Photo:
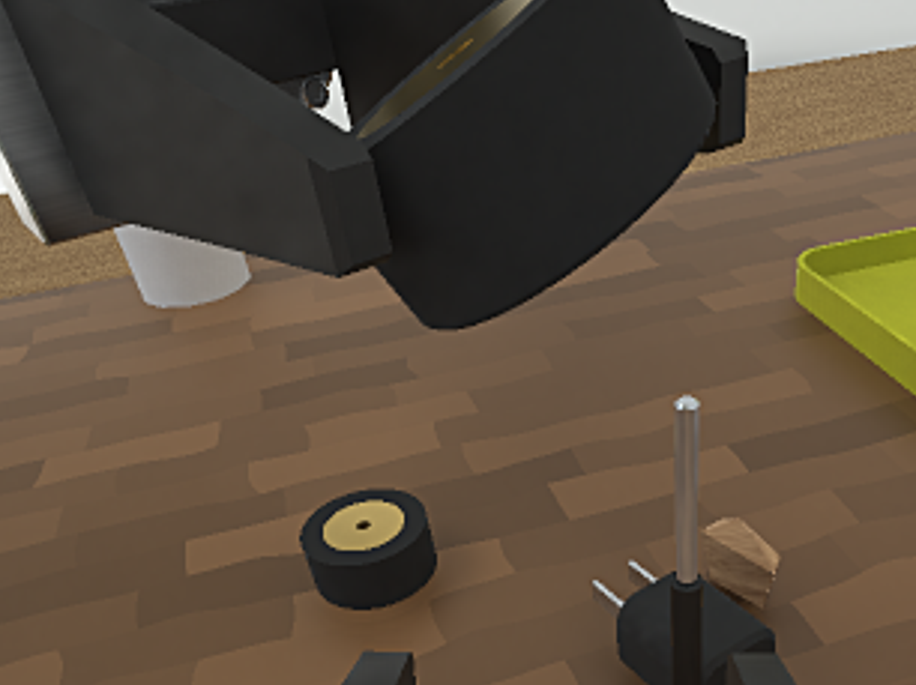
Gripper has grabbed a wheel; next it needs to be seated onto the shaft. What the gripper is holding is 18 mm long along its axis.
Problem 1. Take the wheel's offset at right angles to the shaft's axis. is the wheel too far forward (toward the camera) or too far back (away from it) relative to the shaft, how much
too far forward, 26 mm
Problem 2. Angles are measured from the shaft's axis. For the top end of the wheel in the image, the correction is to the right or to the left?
right
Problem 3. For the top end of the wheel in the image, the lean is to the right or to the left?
left
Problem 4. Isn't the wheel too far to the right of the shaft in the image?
No
